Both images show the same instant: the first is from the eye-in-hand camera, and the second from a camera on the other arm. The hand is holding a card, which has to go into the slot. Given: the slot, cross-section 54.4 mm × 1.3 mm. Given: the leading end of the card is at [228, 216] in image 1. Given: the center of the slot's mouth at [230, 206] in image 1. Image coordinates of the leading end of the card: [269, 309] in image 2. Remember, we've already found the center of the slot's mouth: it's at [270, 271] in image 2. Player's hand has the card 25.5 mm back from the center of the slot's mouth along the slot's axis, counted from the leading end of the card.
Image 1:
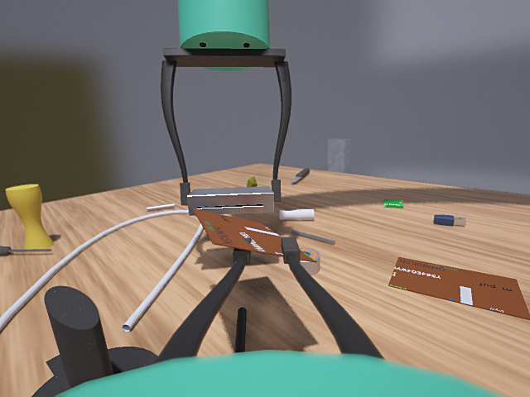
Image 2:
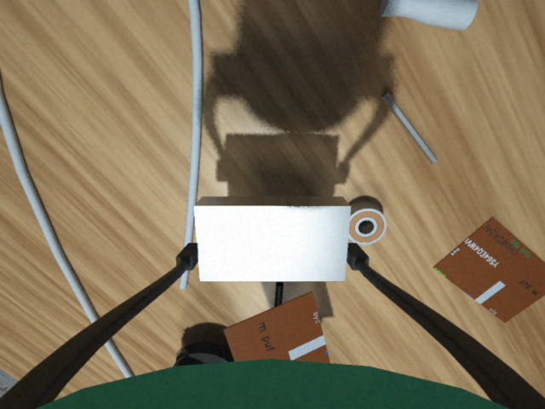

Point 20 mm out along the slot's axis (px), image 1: [229, 211]
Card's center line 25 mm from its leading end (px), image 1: [236, 224]
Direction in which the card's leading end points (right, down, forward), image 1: [-0.34, -0.14, 0.93]
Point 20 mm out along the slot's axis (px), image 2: [270, 304]
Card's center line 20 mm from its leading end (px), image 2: [278, 338]
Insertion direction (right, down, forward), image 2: [0.00, -0.95, -0.30]
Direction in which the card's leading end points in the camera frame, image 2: [-0.25, -0.93, -0.27]
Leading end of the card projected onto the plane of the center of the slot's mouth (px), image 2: [269, 269]
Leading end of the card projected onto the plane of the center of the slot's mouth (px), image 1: [229, 209]
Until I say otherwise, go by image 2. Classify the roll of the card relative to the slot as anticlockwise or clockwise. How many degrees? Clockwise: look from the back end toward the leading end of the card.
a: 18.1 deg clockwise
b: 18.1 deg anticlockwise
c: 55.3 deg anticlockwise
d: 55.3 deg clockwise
a
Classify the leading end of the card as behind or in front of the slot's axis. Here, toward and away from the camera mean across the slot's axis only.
Behind
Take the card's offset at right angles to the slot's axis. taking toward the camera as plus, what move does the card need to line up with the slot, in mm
+2.7 mm
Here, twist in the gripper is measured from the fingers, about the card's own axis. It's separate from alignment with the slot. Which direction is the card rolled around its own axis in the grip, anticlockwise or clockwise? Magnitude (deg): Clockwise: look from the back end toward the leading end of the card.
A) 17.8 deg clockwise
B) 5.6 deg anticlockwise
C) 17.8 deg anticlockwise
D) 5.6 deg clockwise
A
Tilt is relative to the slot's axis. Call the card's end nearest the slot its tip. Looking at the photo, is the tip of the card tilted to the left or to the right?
To the left.
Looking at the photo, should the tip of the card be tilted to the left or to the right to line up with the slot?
To the right.
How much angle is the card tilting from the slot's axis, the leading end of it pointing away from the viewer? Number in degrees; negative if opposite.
+1.4
